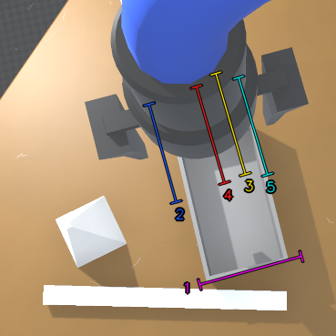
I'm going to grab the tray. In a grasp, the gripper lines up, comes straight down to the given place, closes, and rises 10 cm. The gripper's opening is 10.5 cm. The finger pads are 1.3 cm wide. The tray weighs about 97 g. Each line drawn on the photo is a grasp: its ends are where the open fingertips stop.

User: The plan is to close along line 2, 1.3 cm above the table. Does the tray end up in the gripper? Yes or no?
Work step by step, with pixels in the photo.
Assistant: Open fingertips: (149, 104) and (176, 202)
Way in: clear.
Between the pads: nothing. They close 0.7 cm to the side of it.
Answer: No
